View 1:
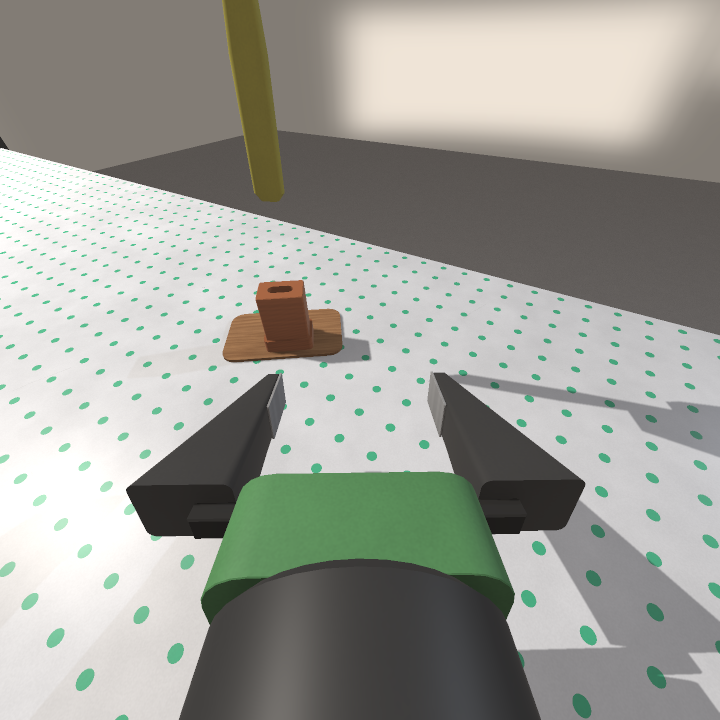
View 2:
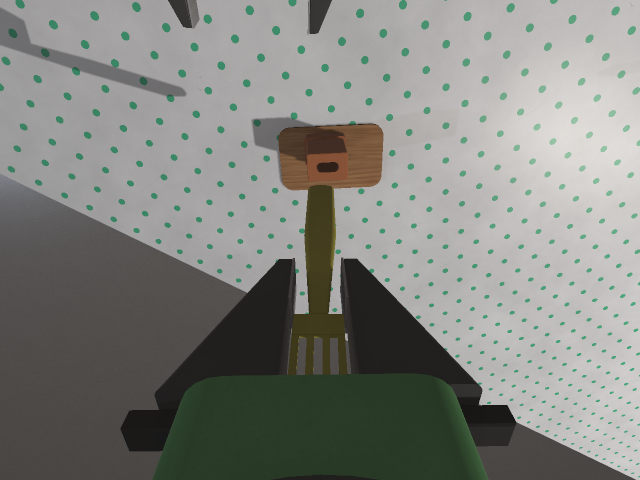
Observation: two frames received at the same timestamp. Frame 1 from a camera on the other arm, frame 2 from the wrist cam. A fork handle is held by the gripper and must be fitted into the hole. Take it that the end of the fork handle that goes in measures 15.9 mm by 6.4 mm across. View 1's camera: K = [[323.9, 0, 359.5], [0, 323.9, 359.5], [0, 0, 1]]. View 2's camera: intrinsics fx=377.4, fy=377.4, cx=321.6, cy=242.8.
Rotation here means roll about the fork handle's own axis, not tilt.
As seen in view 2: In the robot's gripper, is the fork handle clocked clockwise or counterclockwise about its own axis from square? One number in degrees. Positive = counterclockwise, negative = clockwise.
0

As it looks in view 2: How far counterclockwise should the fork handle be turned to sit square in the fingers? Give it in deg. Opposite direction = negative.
0
